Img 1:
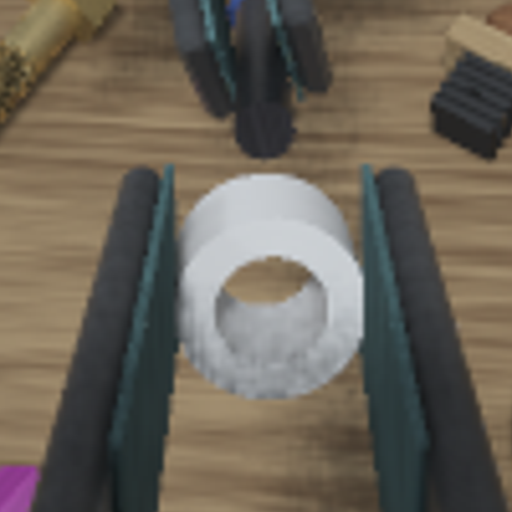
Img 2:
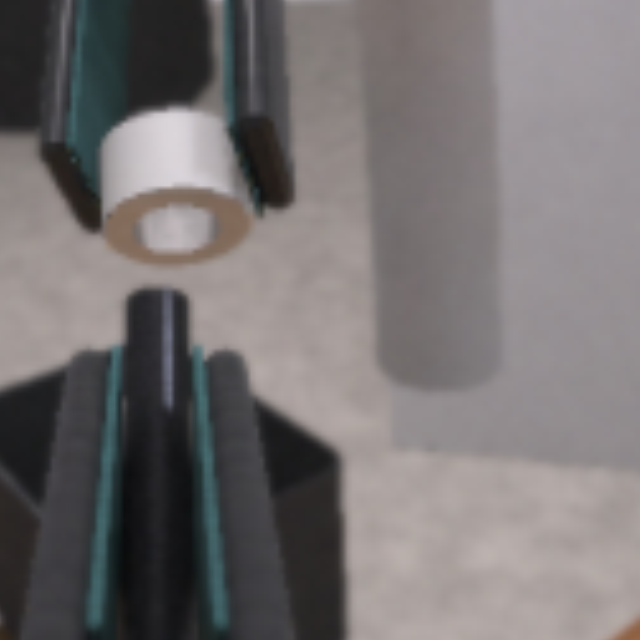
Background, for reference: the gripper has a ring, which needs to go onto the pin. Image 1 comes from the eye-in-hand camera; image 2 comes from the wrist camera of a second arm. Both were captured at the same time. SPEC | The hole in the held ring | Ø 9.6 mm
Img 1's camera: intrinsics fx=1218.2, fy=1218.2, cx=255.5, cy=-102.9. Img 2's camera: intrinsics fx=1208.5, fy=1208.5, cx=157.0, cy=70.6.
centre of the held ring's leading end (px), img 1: (264, 256)
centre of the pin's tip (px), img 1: (264, 130)
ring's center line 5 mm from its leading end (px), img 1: (267, 282)
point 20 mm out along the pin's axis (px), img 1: (268, 218)
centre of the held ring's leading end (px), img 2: (177, 230)
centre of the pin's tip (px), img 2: (157, 302)
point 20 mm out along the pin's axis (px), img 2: (157, 134)
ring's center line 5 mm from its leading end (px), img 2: (174, 190)
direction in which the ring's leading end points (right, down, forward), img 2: [0.05, 0.78, -0.62]
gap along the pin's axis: 12.4 mm
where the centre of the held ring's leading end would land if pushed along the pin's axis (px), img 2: (178, 335)
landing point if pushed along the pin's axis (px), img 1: (262, 199)
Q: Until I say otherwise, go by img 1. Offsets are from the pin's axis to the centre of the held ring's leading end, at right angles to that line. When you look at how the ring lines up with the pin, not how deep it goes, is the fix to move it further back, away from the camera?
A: No
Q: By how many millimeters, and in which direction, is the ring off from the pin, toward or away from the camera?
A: 7.3 mm away from the camera
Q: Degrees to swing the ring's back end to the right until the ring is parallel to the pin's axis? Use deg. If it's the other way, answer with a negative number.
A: -2.8
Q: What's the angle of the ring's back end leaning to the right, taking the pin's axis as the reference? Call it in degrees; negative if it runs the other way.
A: 2.8
